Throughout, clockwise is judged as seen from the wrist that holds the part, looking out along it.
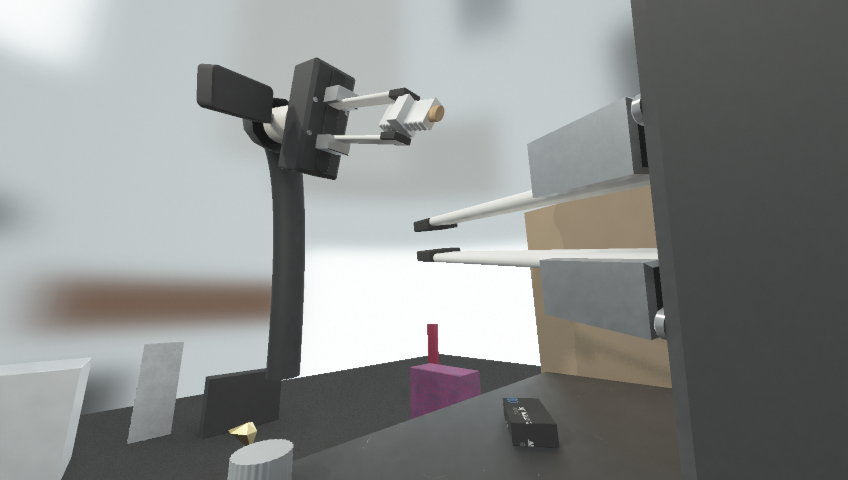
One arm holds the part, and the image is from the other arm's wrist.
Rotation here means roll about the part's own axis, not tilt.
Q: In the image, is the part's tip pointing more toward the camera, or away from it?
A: toward

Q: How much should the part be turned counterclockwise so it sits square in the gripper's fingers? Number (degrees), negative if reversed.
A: -20

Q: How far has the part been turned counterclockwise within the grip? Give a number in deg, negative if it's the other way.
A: 20
